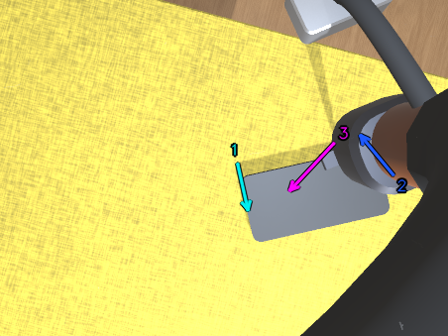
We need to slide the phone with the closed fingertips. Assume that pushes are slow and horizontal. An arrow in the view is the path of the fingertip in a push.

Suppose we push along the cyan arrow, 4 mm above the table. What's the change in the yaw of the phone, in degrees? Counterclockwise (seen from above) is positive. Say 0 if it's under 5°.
19
